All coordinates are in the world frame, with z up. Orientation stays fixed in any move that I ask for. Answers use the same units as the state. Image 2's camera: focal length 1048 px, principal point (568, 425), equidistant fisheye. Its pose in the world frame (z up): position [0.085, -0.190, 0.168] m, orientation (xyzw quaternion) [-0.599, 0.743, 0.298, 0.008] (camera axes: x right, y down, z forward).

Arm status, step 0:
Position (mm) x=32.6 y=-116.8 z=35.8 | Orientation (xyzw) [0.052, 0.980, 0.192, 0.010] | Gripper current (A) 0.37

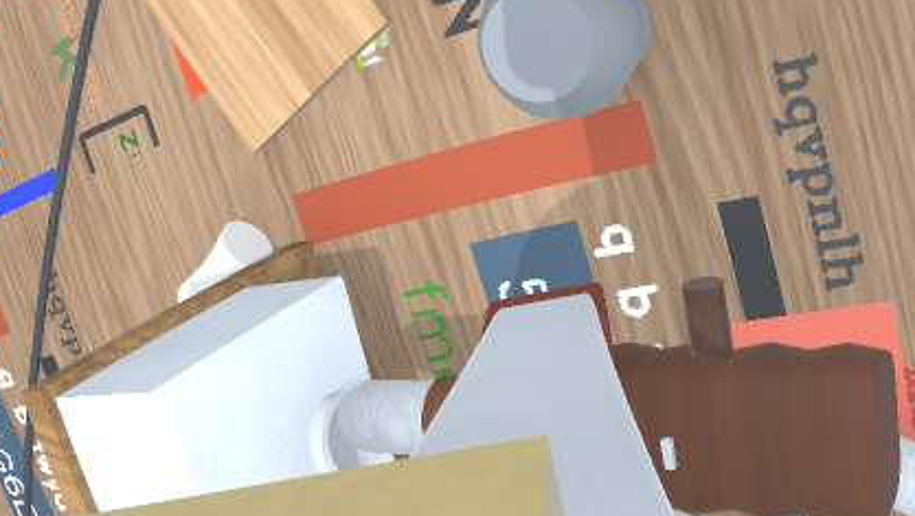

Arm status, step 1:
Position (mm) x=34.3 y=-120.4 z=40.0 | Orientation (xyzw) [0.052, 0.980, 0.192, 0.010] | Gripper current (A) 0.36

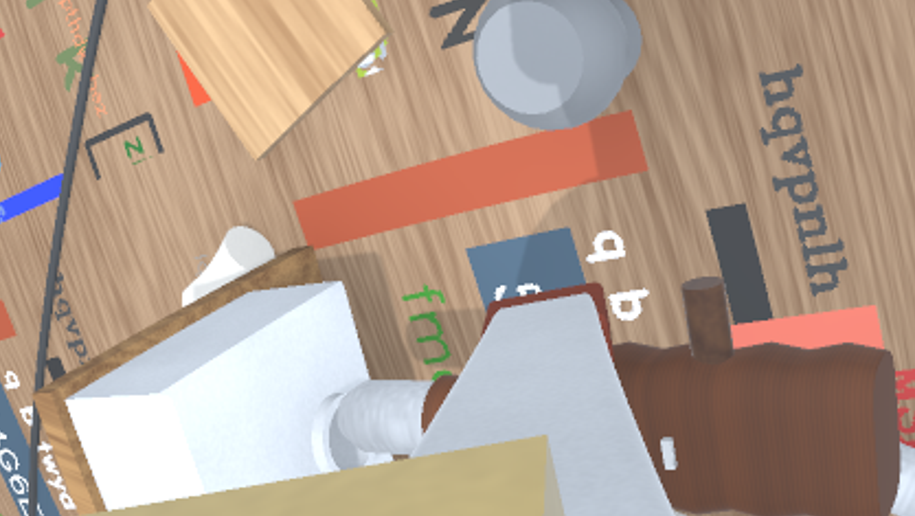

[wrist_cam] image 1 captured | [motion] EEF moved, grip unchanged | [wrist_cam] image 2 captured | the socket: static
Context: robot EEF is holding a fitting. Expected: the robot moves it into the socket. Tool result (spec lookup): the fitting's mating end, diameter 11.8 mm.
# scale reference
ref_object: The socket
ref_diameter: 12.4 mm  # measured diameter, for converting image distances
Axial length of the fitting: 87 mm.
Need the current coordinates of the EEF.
x=34.3 y=-120.4 z=40.0
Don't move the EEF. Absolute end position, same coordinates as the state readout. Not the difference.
x=34.3 y=-120.4 z=40.0
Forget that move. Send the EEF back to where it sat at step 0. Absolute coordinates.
x=32.6 y=-116.8 z=35.8
